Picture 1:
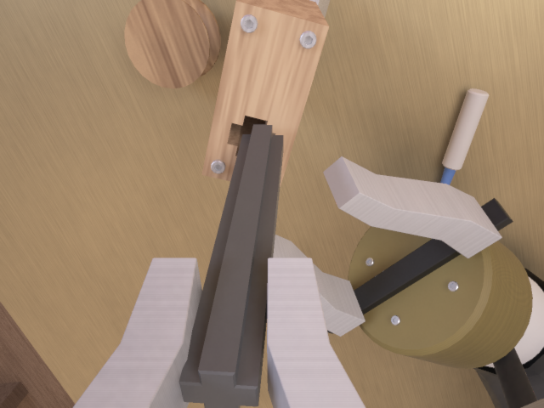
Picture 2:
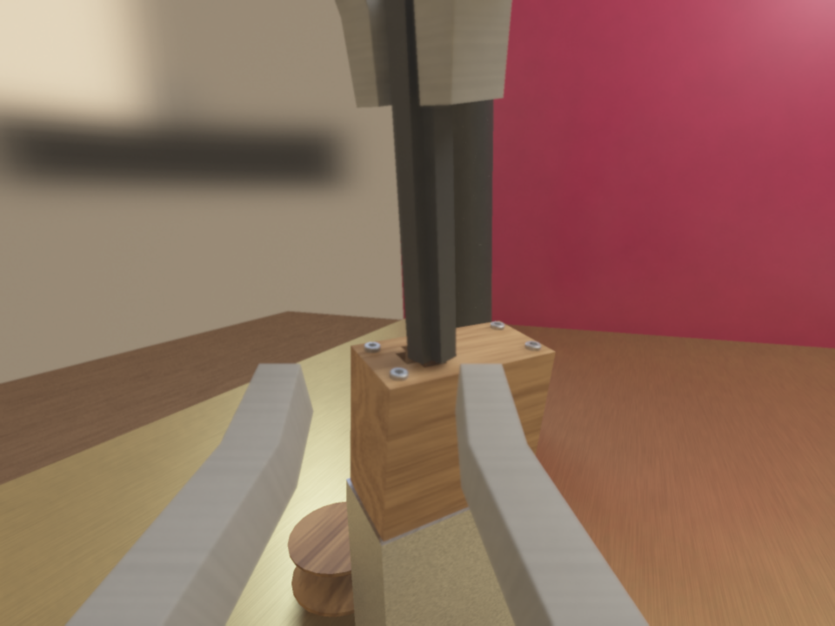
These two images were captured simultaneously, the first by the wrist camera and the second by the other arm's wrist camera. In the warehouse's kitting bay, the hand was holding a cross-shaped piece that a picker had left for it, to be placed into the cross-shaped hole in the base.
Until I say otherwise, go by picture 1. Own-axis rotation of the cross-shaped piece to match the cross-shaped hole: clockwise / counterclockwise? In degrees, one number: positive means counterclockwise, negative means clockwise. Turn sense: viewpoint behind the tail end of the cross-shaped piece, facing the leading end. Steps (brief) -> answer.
Across its leading end, its midline runs from [244, 141] to [282, 143]
Matched to the cross-shaped hole, that would run from [244, 137] to [281, 147]
So it's rolled about 14° counterclockwise
So: -14
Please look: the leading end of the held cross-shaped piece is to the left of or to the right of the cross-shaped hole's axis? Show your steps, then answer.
Leading end at [263, 142], cross-shaped hole at [251, 138]
Gap along the axis ≈ 2.1 mm
Pushed straight in, it lands at [263, 140]
Its miss has a component of 12.3 px right
Scale that way ≈ 2.71 px/mm
Offset = 12.3 / 2.71 = 4.5 mm
So: Right
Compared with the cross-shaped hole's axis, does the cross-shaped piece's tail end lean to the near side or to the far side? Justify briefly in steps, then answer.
If it were straight, the cross-shaped piece would be seen about 24° from end-on
It's seen about 29° from end-on
Its tail end leans 29 - 24 = 5° to the far side, so its leading end points to the near side
So: Far side
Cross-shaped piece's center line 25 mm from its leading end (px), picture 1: [256, 180]
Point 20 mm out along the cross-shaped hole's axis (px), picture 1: [248, 162]
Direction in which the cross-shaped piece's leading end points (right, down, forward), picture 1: [0.07, -0.60, 0.80]
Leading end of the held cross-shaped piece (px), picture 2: [432, 354]
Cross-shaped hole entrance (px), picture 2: [423, 354]
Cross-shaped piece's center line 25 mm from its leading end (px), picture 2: [429, 279]
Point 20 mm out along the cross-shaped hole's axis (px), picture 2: [427, 297]
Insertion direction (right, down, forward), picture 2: [-0.06, 0.93, 0.35]
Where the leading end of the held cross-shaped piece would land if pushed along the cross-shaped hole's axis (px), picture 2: [431, 360]
